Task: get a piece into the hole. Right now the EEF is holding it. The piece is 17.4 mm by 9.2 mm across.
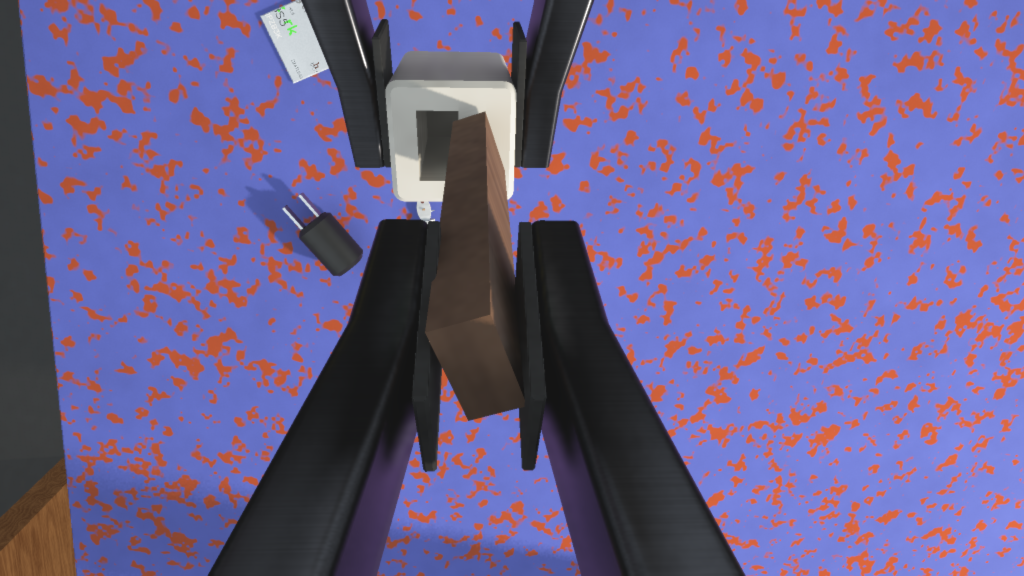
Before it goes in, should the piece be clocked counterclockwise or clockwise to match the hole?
clockwise

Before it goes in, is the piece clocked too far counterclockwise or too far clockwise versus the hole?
counterclockwise

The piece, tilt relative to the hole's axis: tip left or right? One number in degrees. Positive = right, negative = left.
1

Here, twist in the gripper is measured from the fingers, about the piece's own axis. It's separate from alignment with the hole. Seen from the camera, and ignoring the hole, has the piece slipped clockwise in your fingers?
No

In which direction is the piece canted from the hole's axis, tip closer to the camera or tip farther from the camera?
closer

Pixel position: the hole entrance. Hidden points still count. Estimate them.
(438, 146)

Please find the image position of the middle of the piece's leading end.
(479, 146)

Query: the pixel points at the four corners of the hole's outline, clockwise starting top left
(415, 110), (458, 110), (459, 180), (419, 180)

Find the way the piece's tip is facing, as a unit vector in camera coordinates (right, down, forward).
[-0.04, -0.54, 0.84]

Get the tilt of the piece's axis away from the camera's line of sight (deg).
19

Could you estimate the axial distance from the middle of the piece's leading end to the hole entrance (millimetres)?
1

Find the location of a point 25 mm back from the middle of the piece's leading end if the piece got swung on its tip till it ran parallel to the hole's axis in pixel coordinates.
(482, 177)

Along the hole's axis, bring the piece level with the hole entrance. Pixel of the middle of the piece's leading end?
(479, 145)

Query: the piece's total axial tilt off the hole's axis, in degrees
3
